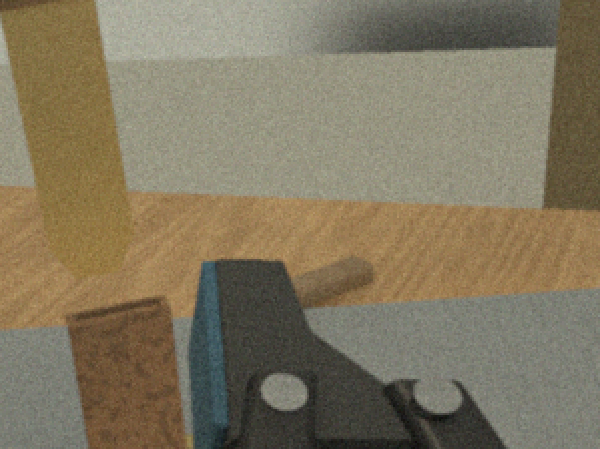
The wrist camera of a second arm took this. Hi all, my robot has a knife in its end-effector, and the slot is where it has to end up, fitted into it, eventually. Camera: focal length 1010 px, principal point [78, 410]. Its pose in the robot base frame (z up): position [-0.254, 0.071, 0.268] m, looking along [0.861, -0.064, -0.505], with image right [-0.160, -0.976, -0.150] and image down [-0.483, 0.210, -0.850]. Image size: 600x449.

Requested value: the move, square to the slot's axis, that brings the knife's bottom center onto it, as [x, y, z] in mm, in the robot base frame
[3.3, -3.4, 0.0]
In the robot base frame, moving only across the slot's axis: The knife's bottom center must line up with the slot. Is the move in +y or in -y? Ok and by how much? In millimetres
-y, 3.4 mm
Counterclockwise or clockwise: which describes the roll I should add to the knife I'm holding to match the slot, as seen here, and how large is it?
Counterclockwise, 7°.
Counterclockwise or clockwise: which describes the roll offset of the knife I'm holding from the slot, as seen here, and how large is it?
Clockwise, 7°.
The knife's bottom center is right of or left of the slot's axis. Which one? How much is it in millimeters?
Left, 3.0 mm
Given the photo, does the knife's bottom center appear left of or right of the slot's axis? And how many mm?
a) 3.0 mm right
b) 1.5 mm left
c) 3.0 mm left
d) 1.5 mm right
c
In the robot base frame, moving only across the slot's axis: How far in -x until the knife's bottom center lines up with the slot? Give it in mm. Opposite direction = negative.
-3.3
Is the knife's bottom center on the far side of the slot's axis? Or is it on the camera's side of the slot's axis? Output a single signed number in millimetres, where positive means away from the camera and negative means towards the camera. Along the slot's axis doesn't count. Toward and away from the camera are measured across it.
-3.7
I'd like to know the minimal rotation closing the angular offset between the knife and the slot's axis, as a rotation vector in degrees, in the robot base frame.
[2, -3, 0]
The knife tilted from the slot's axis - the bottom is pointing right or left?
Right
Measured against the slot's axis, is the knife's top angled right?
No
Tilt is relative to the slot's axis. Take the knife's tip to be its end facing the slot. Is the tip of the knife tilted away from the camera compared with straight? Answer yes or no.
no
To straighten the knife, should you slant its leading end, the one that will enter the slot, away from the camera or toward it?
away
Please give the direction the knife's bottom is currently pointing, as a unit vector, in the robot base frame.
[-0.05, -0.03, -1.00]
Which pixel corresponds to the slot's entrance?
[117, 309]
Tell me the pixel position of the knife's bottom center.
[98, 274]
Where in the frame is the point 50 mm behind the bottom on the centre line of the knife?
[52, 34]
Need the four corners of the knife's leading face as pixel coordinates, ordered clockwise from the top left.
[77, 277], [119, 269], [119, 271], [77, 279]
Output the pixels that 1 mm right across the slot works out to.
4.4
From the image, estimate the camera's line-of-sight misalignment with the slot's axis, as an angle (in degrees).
65°
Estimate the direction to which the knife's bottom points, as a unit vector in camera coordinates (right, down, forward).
[0.19, 0.87, 0.46]
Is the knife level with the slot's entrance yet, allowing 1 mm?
No
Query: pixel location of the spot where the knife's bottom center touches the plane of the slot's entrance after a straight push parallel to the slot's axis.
[105, 318]
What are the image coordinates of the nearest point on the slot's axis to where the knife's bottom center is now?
[110, 265]
